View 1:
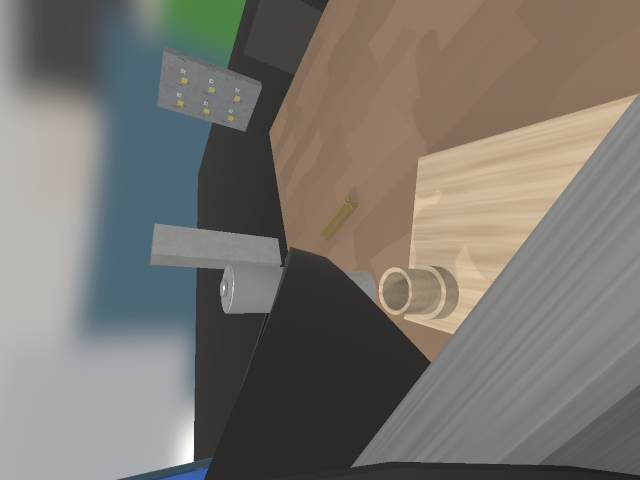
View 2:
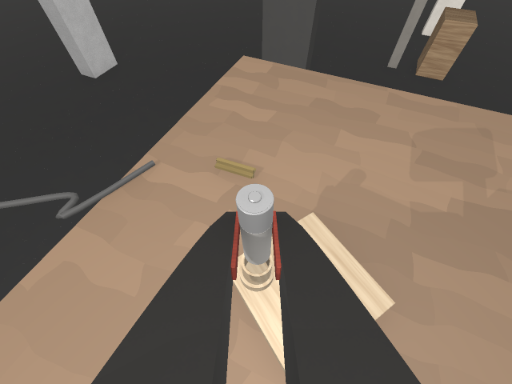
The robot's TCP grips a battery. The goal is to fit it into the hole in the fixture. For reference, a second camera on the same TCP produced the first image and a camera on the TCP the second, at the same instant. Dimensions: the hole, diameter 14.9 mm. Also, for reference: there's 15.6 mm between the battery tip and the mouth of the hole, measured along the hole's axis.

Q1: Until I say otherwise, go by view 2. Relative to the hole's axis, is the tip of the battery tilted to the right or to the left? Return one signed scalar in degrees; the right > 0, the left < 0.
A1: 1
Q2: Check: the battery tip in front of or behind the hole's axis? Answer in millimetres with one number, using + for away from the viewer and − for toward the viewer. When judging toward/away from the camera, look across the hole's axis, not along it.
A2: -1
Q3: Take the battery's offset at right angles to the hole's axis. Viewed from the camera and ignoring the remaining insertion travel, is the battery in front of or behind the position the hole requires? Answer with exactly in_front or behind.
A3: in_front
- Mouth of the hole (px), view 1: [394, 290]
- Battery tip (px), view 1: [364, 291]
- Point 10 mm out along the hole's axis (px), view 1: [374, 289]
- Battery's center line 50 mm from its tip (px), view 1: [226, 288]
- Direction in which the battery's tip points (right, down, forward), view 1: [0.87, 0.09, 0.48]
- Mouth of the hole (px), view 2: [256, 260]
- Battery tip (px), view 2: [257, 252]
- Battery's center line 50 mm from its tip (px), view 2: [254, 198]
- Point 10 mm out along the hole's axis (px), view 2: [256, 254]
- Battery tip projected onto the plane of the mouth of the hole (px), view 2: [257, 262]
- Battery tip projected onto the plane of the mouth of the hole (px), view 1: [396, 292]
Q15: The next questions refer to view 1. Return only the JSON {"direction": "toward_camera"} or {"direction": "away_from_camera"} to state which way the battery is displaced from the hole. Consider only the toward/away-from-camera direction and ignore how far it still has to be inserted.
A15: {"direction": "toward_camera"}
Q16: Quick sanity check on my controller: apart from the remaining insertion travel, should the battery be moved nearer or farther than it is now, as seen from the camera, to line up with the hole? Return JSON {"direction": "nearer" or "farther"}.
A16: {"direction": "farther"}
